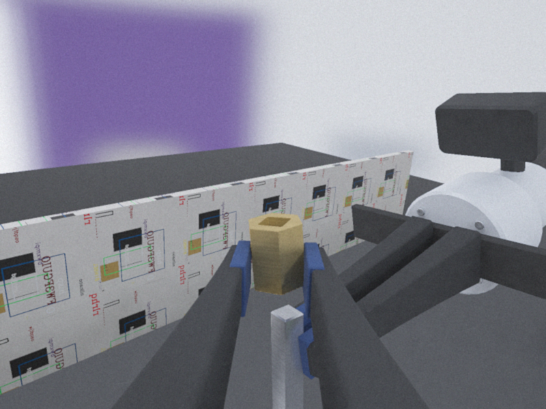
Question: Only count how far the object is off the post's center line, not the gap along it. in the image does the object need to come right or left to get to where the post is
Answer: right
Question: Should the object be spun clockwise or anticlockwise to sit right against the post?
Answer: clockwise
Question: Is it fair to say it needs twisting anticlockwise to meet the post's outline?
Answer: No
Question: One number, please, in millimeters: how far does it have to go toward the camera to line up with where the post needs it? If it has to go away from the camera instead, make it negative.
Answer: +2 mm
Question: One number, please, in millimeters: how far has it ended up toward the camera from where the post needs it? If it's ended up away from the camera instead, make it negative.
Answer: -2 mm
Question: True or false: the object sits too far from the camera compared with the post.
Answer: True
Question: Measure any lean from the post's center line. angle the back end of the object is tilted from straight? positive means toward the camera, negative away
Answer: +2°
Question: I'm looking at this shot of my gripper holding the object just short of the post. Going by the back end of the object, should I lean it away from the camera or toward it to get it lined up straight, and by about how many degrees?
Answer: Away from the camera, 2°
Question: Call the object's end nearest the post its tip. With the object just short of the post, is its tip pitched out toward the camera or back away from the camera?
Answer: Back away from the camera
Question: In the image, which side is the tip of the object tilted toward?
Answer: Right
